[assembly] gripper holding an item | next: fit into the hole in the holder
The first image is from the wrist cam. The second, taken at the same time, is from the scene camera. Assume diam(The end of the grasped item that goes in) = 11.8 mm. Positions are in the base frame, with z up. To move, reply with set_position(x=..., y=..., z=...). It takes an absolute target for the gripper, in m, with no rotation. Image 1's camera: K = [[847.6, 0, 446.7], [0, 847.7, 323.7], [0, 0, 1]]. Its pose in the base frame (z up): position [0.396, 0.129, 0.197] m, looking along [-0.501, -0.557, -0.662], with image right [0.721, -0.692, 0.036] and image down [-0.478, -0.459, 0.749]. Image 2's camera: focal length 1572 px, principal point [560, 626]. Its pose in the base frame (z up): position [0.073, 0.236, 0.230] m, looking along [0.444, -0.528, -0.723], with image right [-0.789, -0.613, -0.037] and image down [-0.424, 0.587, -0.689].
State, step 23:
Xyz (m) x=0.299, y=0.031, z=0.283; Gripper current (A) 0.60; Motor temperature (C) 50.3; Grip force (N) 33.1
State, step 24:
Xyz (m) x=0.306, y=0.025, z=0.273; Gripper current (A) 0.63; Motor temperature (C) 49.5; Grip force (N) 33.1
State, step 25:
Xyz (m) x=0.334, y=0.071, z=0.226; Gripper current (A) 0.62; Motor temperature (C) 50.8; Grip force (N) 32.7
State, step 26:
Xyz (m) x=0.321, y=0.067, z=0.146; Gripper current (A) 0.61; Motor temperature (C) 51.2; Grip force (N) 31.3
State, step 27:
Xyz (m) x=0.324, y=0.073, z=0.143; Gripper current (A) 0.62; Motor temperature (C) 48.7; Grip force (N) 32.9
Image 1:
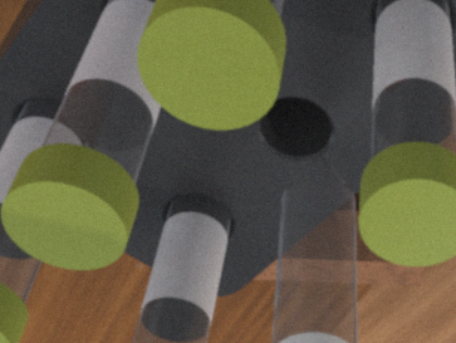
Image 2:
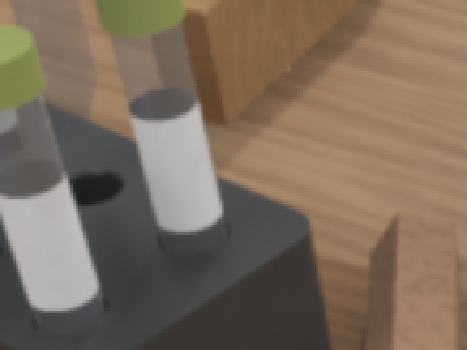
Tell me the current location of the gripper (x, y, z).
x=0.324, y=0.073, z=0.143
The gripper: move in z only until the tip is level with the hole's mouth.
set_position(x=0.324, y=0.073, z=0.134)
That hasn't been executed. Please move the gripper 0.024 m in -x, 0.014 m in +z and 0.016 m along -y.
set_position(x=0.300, y=0.057, z=0.157)
